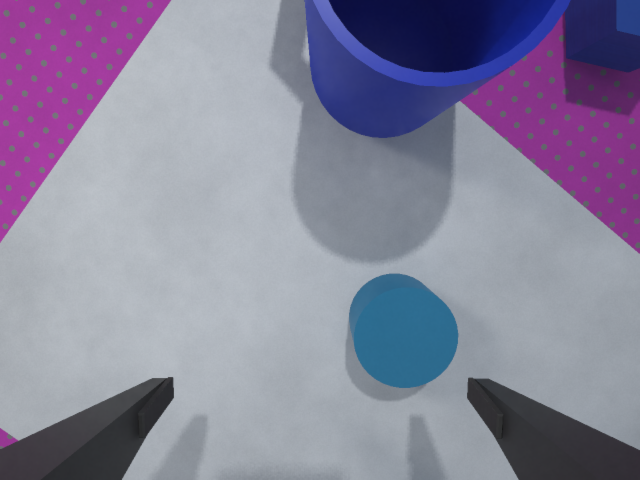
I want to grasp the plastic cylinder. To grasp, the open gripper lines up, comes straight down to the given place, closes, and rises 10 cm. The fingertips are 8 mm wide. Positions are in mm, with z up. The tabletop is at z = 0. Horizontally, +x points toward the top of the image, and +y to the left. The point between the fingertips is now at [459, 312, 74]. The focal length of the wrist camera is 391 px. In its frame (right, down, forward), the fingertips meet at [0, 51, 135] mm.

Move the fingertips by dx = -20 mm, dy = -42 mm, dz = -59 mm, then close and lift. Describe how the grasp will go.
It slips out as the fingers close.

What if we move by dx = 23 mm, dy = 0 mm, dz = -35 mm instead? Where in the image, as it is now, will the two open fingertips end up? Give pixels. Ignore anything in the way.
[202, 296] and [439, 297]

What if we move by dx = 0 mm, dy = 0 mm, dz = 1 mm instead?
[172, 388] and [468, 389]
